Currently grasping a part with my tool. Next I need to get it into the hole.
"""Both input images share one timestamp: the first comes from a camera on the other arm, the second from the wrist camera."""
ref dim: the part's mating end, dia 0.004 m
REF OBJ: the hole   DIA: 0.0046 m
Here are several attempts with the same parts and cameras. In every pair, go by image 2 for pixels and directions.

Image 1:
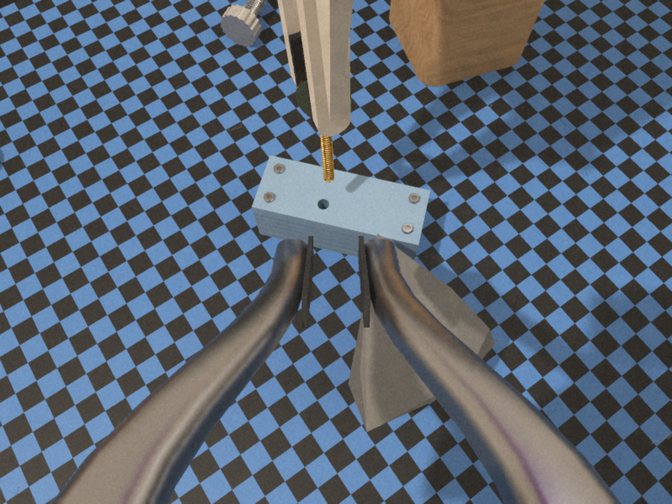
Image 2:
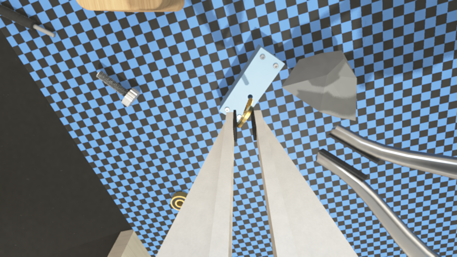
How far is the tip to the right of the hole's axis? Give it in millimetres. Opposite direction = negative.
0.0

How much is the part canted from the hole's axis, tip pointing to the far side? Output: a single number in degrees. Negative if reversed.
3

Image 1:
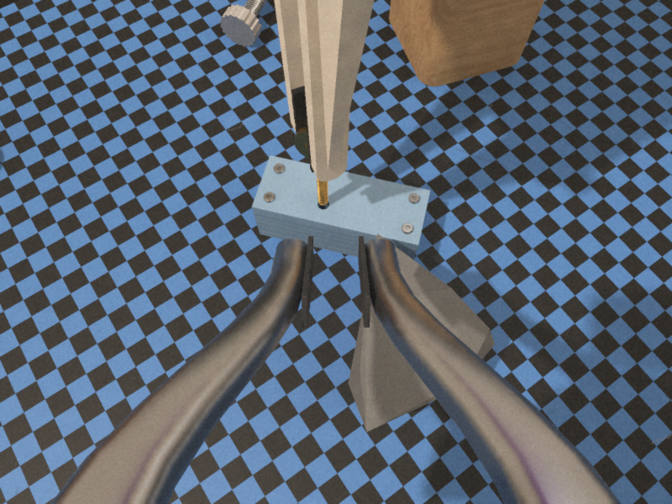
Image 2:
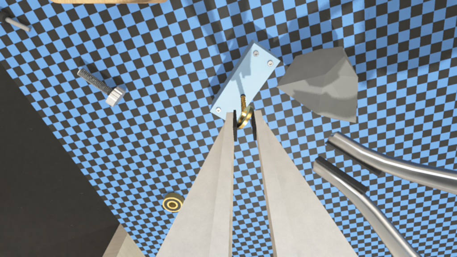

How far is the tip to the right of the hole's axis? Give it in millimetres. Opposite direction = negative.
0.0

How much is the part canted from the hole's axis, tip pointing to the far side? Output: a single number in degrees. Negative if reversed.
0

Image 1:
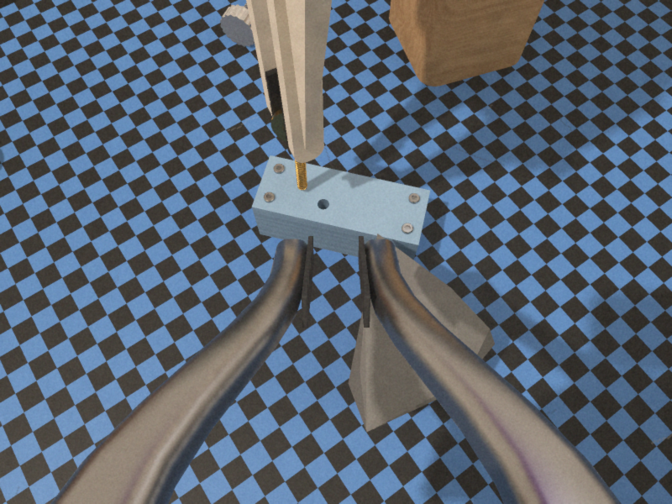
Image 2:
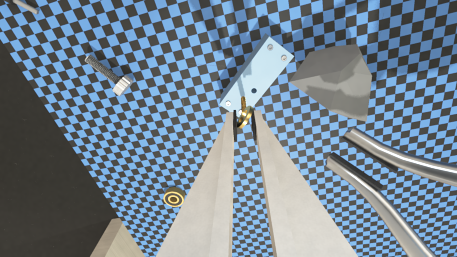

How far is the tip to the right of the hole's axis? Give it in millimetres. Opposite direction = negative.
-9.5

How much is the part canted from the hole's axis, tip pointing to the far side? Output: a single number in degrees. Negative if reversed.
1

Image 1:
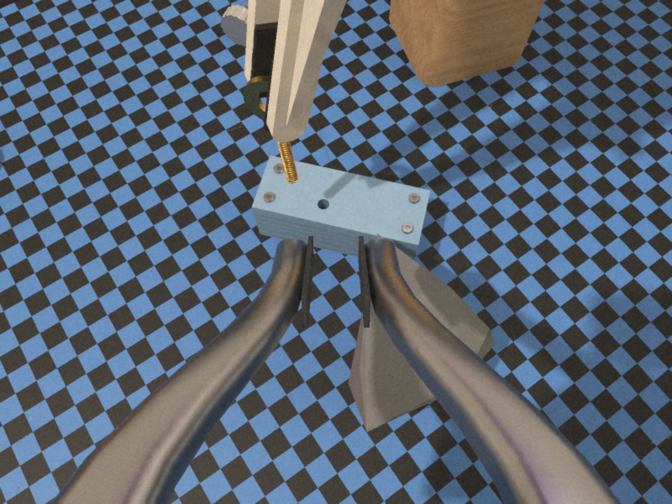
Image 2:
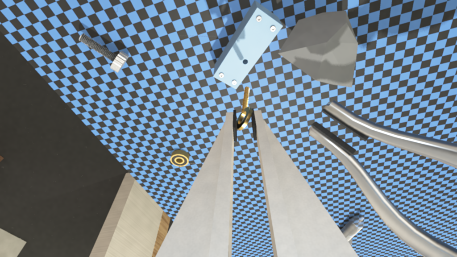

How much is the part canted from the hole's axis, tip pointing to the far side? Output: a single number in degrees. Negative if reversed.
-2
